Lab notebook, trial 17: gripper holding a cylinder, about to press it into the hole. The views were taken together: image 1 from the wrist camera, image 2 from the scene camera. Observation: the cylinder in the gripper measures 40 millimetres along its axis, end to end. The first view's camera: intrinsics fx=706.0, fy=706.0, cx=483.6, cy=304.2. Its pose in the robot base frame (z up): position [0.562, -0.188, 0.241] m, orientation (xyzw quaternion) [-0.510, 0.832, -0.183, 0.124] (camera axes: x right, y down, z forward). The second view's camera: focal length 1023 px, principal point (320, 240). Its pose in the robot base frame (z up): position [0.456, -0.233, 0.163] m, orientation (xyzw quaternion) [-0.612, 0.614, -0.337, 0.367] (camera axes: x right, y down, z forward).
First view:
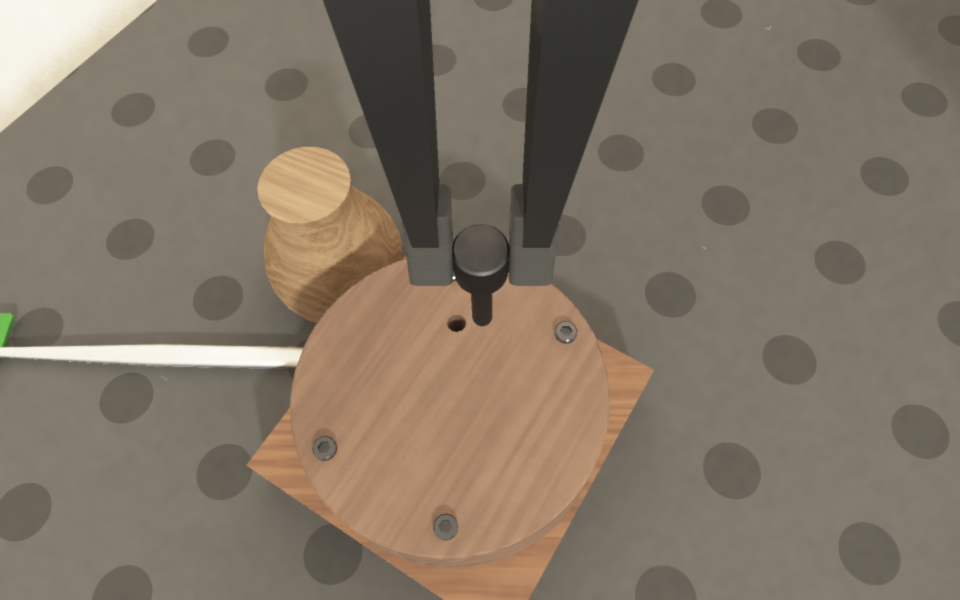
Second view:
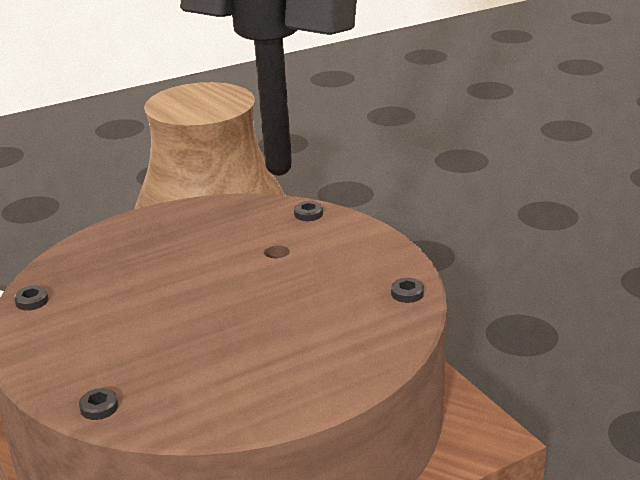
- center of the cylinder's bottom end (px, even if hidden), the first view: (482, 320)
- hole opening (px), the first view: (456, 323)
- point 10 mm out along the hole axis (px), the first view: (454, 308)
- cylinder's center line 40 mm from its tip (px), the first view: (480, 248)
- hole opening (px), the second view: (276, 251)
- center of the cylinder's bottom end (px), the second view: (279, 173)
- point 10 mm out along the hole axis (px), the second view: (274, 209)
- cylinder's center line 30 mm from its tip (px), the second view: (267, 23)
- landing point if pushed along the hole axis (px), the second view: (286, 283)
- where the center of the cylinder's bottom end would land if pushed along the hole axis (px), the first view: (484, 355)
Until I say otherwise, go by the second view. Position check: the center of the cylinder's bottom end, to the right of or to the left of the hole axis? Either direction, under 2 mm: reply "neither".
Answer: neither
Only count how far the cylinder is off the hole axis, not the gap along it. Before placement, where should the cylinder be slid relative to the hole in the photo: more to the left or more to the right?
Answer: It should be slid more to the left.
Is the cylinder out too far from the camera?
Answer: No
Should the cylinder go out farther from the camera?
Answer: Yes
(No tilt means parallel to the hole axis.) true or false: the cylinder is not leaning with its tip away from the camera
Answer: false
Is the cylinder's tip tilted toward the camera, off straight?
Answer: No.
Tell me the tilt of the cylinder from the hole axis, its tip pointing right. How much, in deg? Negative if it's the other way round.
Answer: 1
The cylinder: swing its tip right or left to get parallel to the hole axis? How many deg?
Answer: left, 1°
